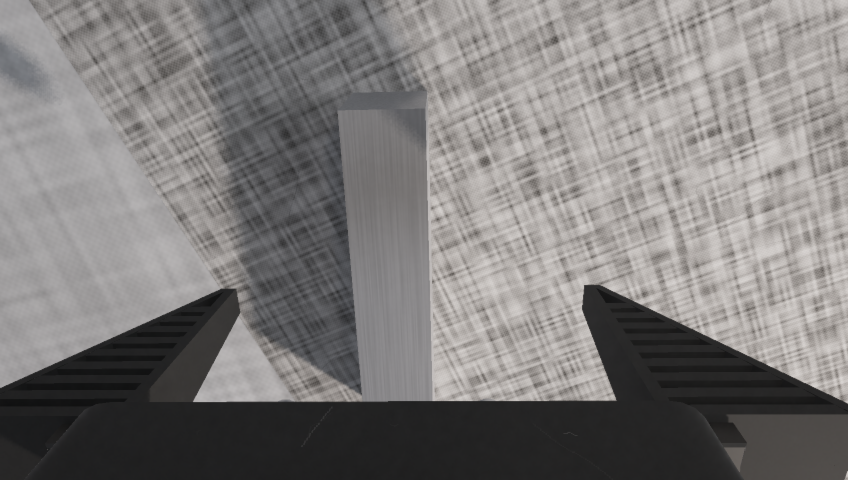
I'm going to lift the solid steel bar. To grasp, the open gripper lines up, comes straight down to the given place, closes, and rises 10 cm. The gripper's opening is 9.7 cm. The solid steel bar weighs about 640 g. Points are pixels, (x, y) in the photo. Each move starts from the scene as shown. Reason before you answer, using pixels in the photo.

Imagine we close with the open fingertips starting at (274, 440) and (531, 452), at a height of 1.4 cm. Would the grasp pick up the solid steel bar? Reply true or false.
Way in: clear.
Between the pads: nothing. They close 0.4 cm to the side of it.
Answer: false

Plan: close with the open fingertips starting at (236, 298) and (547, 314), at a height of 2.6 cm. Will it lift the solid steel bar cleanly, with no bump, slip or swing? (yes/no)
Way in: clear.
The fingers overlap it by 0.4 cm from their tips.
Width at the pads: 2.3 cm
Once gripped, the pads press on it head-on.
Weight: about 640 g
Center of mass: (396, 286), 0.2 cm horizontally from the middle of where it's gripped
The pads can hold that.
Answer: yes

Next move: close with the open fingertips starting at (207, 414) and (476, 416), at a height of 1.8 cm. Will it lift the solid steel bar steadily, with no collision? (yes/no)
Way in: clear.
The fingers overlap it by 1.2 cm from their tips.
Width at the pads: 2.4 cm
Once gripped, the pads press on it about 10° from head-on.
Weight: about 640 g
Center of mass: (396, 286), 5.1 cm horizontally from the middle of where it's gripped
That's more twist than the pads can resist.
Answer: no
